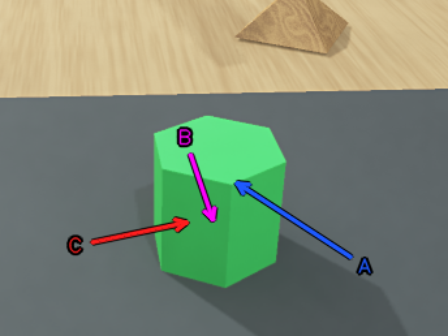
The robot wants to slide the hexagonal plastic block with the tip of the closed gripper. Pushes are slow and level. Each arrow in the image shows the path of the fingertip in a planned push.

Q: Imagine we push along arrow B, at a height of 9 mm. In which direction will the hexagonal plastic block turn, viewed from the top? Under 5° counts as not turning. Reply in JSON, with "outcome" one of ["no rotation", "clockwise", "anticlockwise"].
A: {"outcome": "no rotation"}
